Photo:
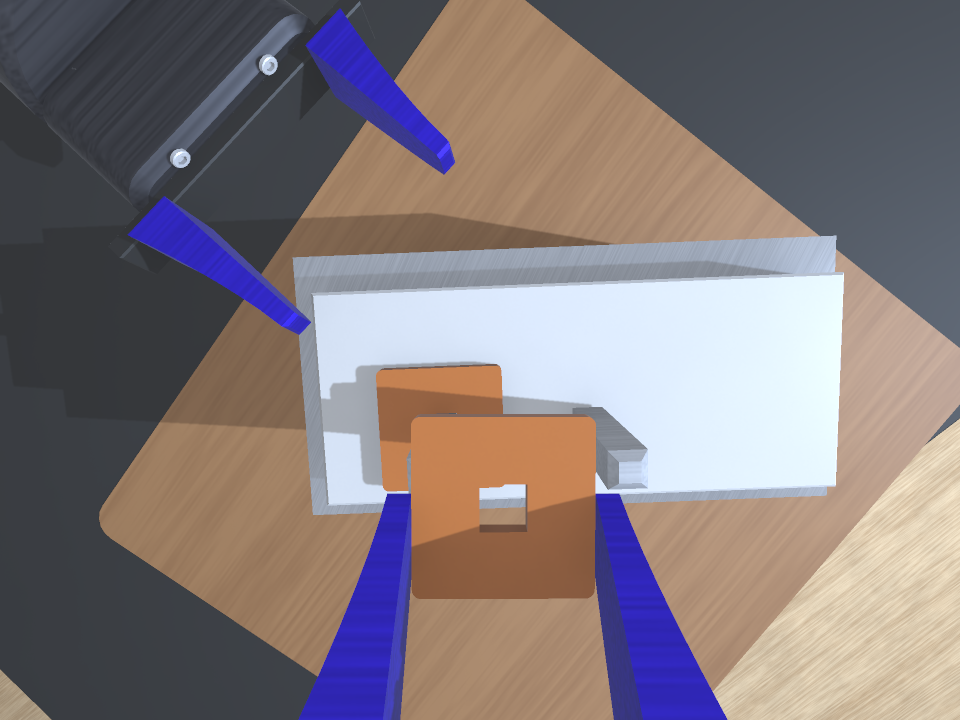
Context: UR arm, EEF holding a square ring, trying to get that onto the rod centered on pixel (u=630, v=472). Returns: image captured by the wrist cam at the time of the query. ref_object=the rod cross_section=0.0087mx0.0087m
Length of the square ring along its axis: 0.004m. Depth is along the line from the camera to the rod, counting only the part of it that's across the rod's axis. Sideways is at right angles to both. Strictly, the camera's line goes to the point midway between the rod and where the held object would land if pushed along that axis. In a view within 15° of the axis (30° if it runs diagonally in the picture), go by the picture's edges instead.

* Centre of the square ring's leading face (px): [502, 501]
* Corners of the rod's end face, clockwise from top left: [618, 462], [641, 461], [641, 482], [619, 483]
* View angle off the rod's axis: 24 degrees
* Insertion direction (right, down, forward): [0.00, -0.12, 0.99]
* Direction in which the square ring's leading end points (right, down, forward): [-0.01, -0.04, 1.00]
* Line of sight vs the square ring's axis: 17 degrees
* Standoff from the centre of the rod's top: 4.3 mm
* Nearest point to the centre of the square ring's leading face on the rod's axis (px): [636, 479]
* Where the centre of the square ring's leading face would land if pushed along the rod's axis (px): [501, 494]

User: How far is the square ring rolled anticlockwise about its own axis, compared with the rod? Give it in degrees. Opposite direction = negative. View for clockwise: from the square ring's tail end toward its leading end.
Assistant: -2

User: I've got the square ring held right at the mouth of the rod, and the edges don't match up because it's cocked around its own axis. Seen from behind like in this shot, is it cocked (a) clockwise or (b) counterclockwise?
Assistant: a

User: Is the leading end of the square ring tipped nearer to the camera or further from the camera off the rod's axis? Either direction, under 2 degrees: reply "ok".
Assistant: Further

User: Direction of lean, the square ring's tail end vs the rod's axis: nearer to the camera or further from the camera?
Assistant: Nearer
